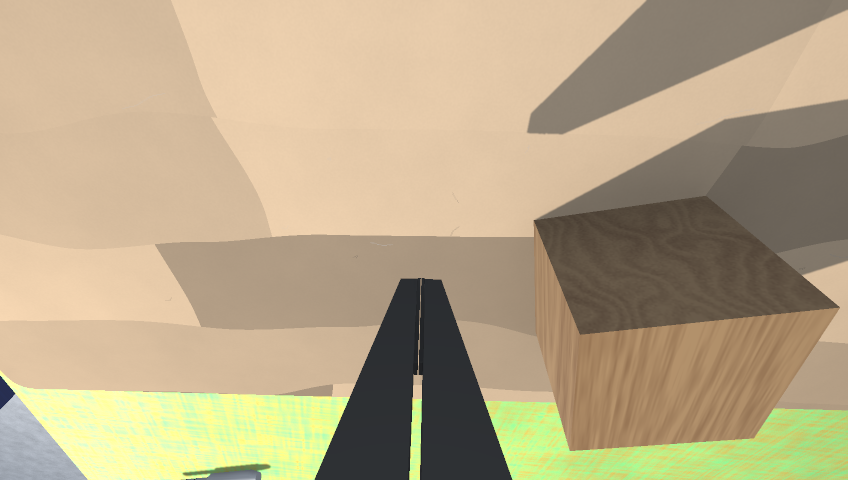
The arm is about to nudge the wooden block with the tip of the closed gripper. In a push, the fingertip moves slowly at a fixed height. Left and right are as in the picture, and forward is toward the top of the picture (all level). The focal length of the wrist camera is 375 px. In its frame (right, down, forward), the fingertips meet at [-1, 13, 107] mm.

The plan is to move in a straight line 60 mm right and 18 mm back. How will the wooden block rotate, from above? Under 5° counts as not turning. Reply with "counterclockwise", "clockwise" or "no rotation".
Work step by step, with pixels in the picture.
The push goes from [420, 284] to [614, 328].
In the picture, it goes mostly right.
The center of mass is at [637, 323]. Projected to the push's height, it's at [658, 359].
The push's line passes above the center of mass.
Pushing right, above the center of mass, turns it clockwise.
Answer: clockwise

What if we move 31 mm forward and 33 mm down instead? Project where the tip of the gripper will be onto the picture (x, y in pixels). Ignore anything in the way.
[422, 137]

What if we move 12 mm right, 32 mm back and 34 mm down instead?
[453, 286]
